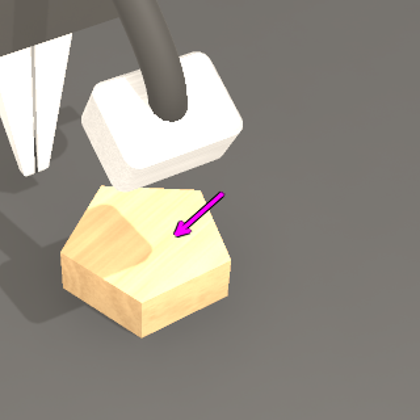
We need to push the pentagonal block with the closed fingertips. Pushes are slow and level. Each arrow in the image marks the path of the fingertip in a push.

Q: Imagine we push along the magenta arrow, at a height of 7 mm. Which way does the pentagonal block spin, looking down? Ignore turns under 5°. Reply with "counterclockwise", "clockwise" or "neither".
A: neither
